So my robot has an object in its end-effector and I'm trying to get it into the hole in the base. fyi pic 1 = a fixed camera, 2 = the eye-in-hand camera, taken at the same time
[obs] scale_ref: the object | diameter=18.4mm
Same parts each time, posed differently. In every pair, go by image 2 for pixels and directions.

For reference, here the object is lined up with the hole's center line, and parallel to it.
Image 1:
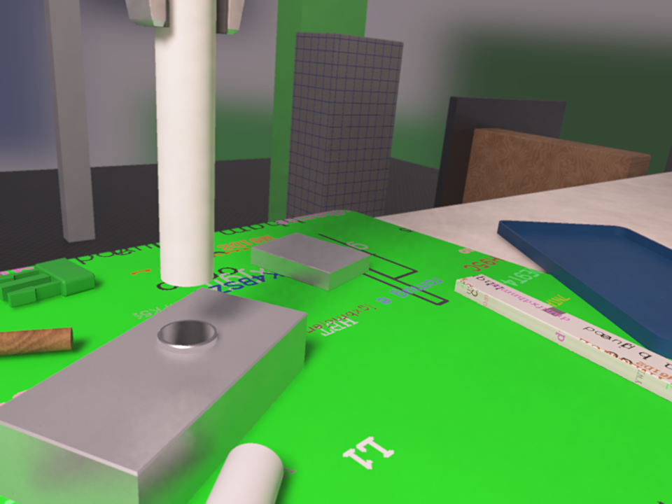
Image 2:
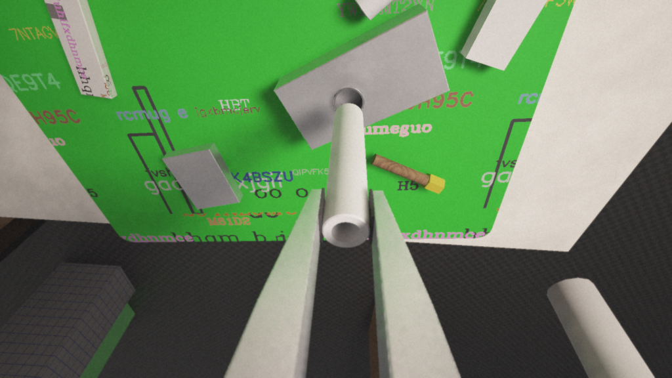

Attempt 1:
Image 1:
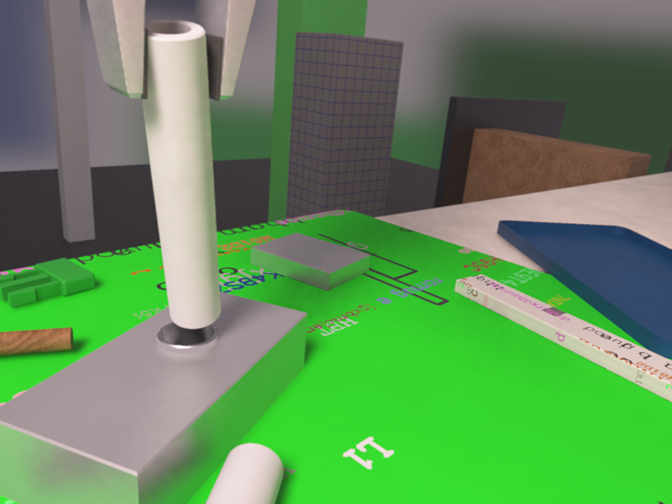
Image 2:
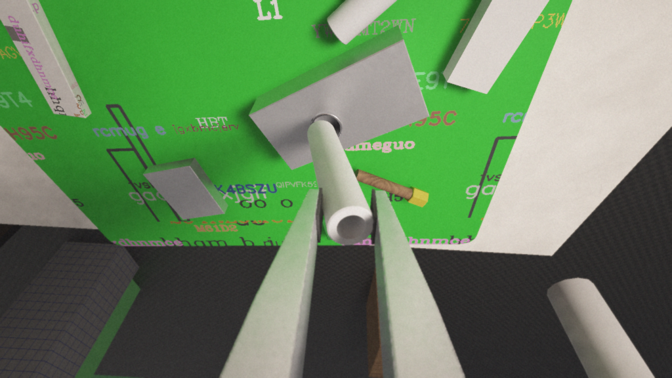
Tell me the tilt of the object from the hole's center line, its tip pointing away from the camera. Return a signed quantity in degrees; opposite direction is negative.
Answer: 14

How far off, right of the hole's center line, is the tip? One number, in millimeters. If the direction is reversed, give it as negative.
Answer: -2.9

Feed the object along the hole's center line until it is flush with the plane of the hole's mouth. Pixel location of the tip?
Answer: [322, 127]

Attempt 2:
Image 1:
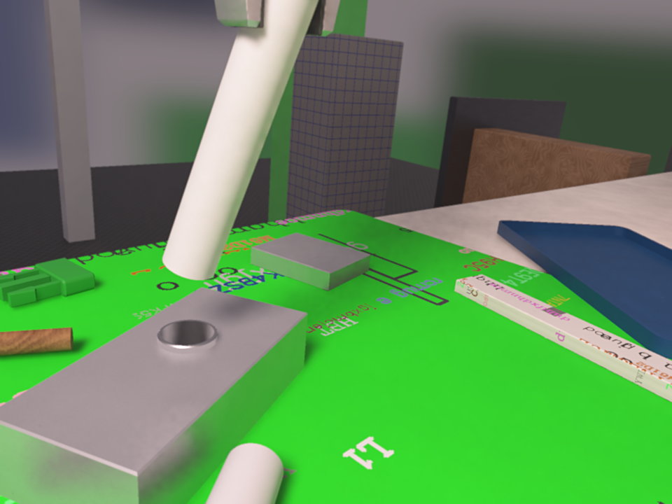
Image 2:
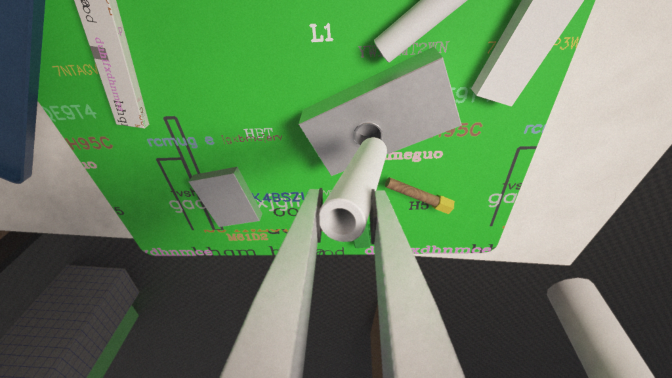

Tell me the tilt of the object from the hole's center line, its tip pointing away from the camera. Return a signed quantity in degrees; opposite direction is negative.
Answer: 17

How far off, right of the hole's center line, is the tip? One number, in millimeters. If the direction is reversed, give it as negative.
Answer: 2.4

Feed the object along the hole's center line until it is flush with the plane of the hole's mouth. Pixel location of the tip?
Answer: [371, 130]

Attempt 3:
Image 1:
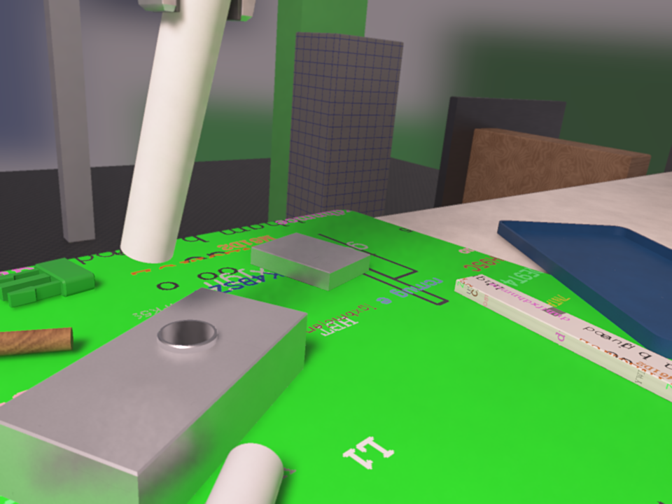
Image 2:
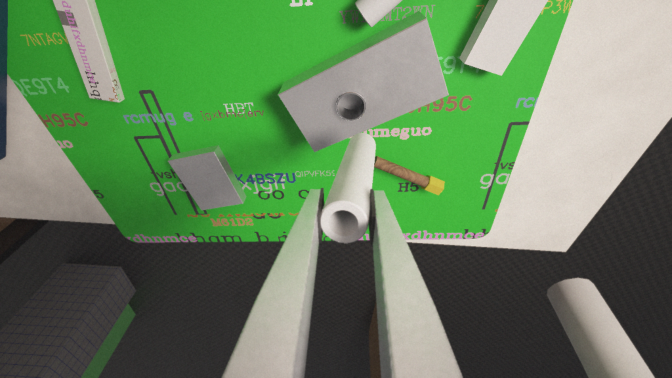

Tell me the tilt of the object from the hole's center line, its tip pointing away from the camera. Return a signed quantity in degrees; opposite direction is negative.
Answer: 14

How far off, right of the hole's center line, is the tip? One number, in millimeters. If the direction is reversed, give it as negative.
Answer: 7.1

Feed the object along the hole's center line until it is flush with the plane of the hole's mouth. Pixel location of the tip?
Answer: [361, 126]

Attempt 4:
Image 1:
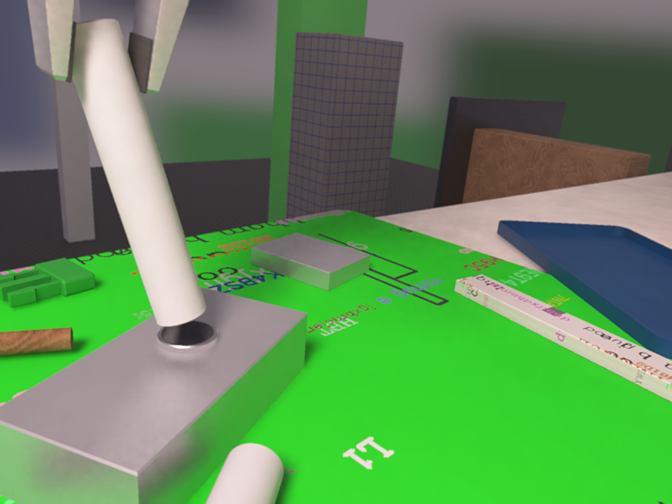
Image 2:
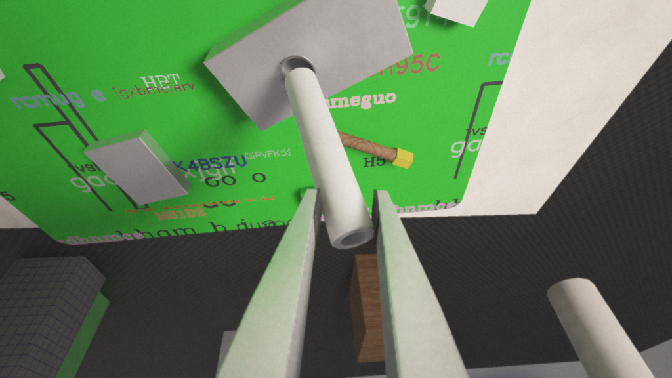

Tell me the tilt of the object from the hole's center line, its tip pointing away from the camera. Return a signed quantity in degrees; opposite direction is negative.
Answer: -10

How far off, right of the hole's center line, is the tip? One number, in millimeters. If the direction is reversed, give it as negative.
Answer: 2.0

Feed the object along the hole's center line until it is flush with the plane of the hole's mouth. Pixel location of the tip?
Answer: [300, 76]
